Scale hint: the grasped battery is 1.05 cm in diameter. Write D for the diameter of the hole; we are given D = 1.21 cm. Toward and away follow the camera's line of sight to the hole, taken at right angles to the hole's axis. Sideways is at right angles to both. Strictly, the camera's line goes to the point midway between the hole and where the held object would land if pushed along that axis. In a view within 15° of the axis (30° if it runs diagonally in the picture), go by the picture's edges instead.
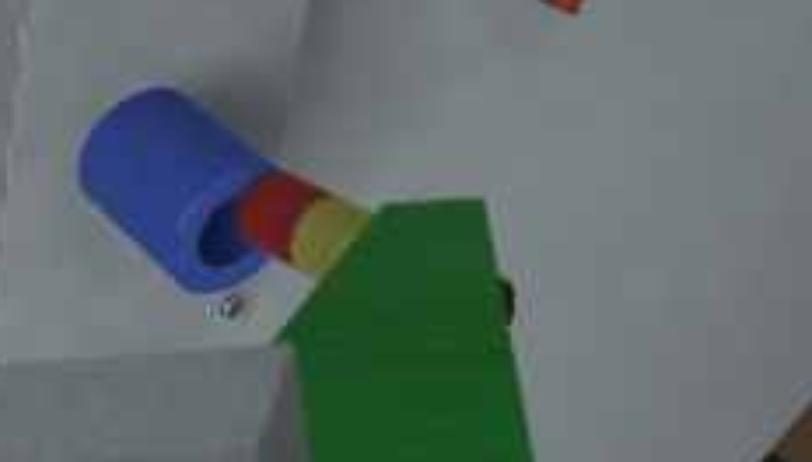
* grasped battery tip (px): (266, 206)
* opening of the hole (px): (236, 230)
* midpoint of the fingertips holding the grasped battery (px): (442, 277)
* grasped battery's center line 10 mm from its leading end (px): (309, 228)
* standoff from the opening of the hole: 7.7 mm
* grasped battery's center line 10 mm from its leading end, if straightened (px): (310, 242)
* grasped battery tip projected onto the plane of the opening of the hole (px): (234, 180)
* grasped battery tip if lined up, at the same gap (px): (267, 257)
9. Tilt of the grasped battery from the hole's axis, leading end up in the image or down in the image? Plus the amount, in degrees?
7° down
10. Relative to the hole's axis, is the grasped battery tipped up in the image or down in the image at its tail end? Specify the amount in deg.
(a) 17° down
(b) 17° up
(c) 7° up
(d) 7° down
c
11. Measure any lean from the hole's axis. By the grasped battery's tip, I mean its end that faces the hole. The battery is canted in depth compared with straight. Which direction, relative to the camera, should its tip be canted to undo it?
Toward the camera
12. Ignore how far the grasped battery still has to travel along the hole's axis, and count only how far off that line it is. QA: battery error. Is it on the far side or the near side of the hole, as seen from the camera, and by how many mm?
Near side, 7.5 mm
